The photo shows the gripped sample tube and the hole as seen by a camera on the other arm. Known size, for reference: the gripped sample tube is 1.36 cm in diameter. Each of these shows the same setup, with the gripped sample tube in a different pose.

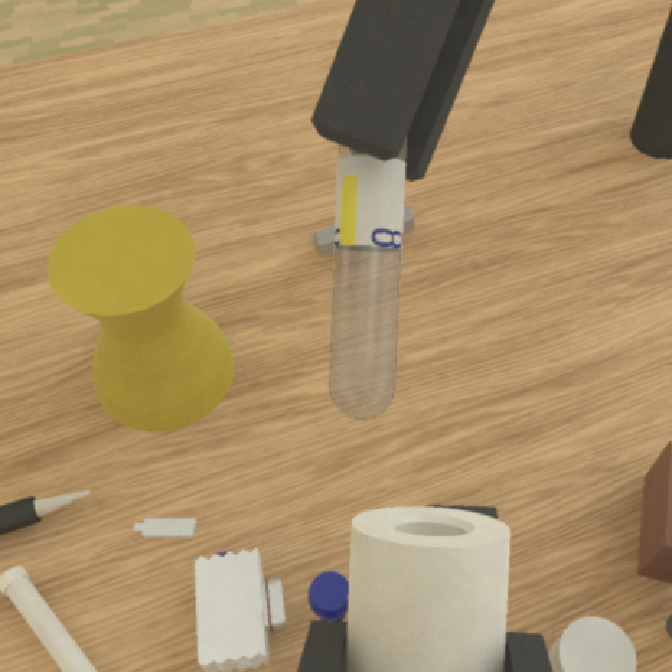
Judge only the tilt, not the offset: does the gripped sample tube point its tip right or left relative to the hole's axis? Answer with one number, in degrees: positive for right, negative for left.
0
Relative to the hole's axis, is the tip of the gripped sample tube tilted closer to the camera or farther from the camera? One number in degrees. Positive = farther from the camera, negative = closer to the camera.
0
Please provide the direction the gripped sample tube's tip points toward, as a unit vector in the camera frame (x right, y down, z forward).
[-0.04, 1.00, 0.04]

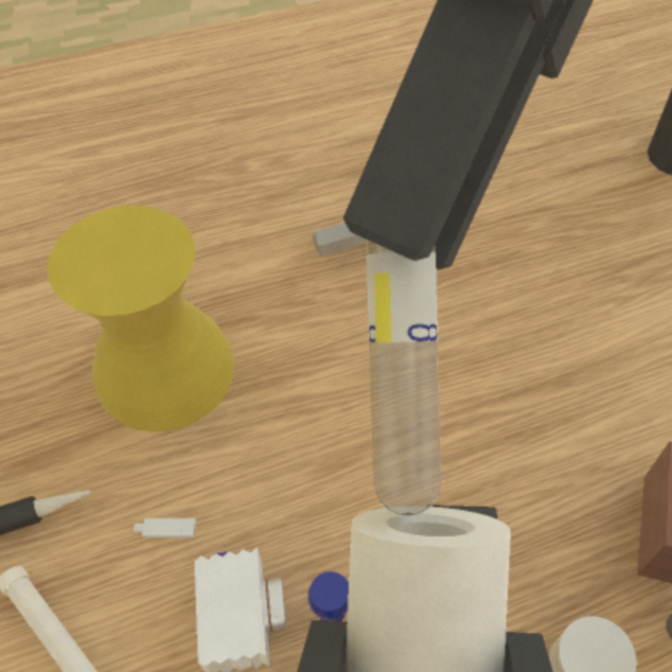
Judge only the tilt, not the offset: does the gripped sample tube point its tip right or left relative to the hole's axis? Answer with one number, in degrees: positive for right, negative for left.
4
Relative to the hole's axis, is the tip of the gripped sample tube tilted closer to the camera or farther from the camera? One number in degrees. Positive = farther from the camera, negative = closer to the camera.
-1
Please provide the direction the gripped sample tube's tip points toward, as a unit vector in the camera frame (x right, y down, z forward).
[0.03, 1.00, 0.02]

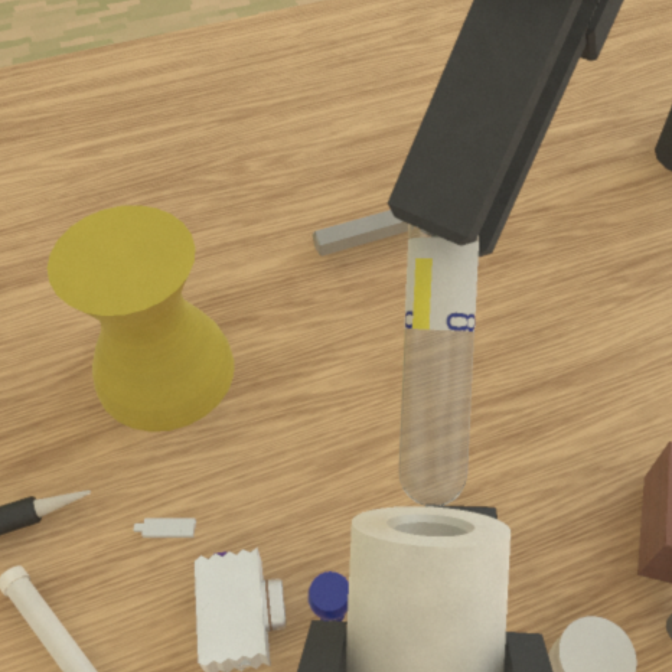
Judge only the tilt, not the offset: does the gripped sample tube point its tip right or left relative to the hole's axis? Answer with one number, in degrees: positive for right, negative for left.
0
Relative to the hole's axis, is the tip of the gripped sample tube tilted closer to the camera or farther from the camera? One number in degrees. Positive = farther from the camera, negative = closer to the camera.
0
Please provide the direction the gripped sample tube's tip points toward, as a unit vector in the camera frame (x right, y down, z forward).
[-0.04, 1.00, 0.03]

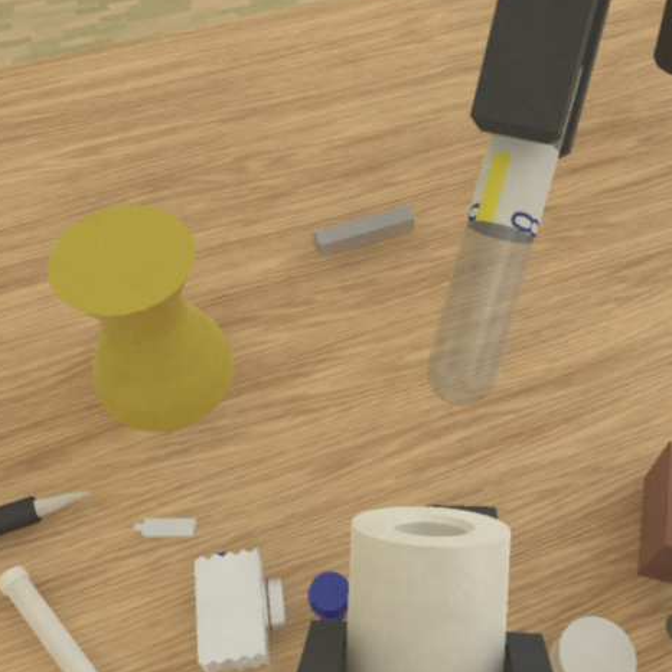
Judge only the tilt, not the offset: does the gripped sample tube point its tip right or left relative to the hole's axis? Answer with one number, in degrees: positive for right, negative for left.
-13
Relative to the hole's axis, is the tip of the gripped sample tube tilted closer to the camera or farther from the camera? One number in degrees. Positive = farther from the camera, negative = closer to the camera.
-5
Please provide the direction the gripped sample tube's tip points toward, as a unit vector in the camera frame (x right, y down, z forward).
[-0.27, 0.96, -0.03]

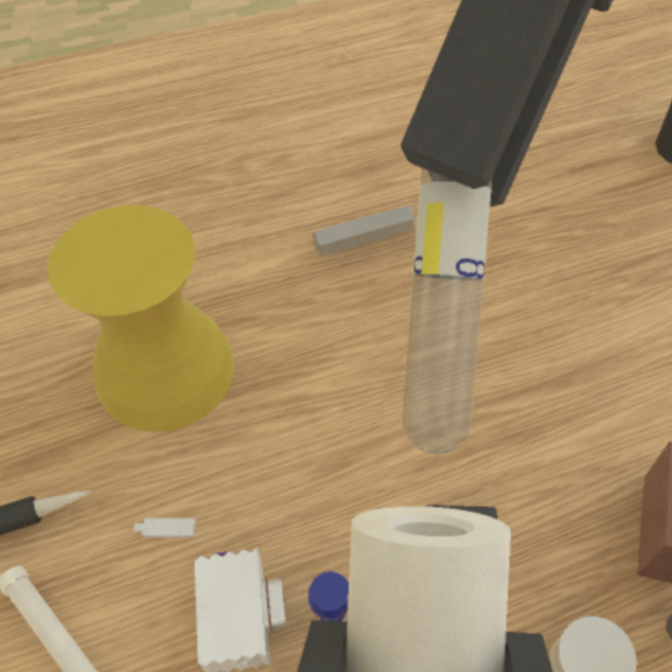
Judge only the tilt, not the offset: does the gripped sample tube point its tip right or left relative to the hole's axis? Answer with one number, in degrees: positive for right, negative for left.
-2
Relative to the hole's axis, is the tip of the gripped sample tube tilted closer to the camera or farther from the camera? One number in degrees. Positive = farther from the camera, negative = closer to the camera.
0
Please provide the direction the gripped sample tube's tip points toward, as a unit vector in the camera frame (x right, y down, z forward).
[-0.08, 1.00, 0.04]

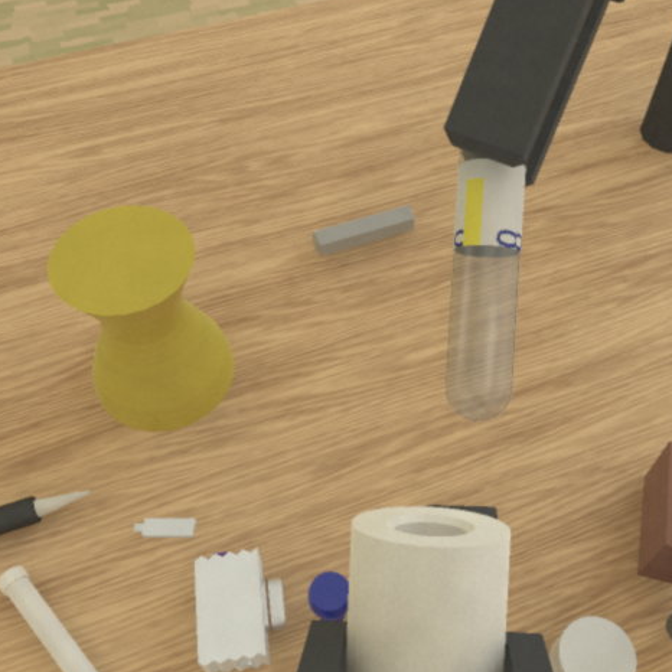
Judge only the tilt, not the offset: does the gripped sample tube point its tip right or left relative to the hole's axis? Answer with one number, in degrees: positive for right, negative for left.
-1
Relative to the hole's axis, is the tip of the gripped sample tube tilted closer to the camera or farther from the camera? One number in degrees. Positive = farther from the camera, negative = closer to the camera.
-5
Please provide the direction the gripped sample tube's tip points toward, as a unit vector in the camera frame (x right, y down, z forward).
[-0.06, 1.00, -0.05]

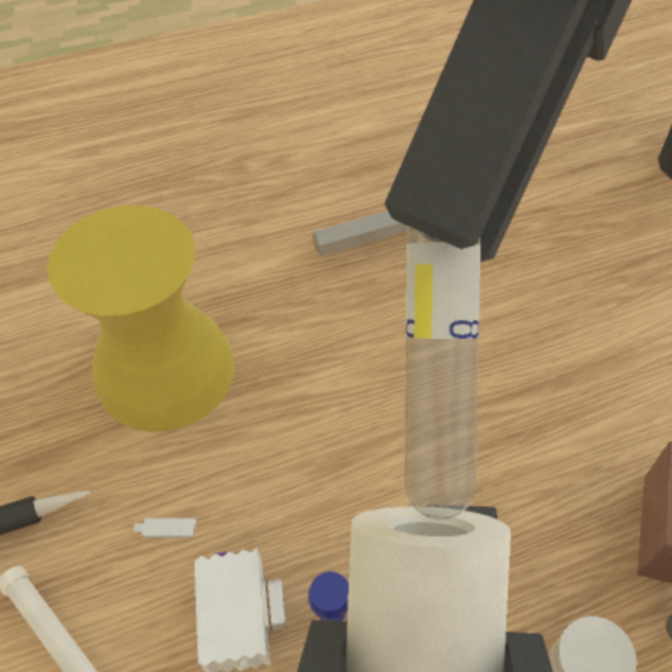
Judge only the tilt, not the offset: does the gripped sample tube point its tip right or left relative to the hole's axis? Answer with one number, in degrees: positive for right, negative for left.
2
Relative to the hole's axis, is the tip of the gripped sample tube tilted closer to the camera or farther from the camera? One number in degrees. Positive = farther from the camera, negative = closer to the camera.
2
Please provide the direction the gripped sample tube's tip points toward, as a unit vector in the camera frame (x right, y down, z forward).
[-0.01, 1.00, 0.06]

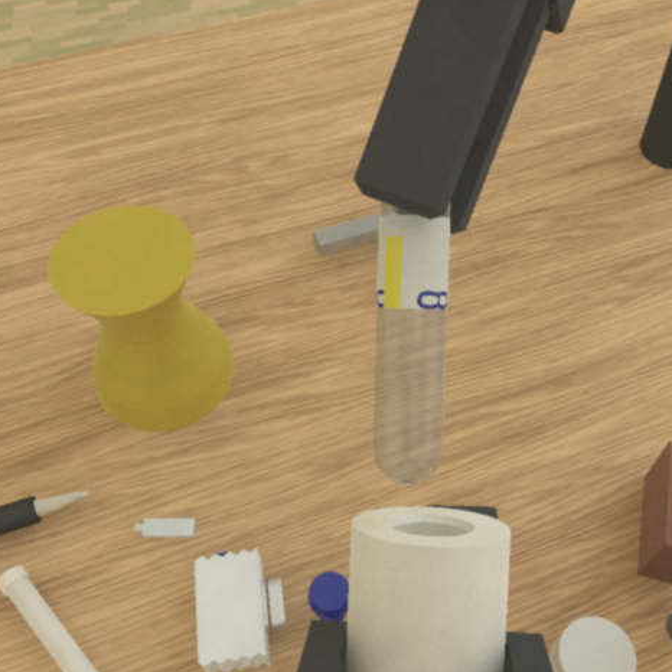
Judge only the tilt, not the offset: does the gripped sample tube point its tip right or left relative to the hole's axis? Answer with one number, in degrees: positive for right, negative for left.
1
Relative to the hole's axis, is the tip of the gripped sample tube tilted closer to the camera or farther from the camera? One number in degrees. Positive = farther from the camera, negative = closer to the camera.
3
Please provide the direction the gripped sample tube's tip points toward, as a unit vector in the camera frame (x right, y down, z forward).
[-0.03, 1.00, 0.08]
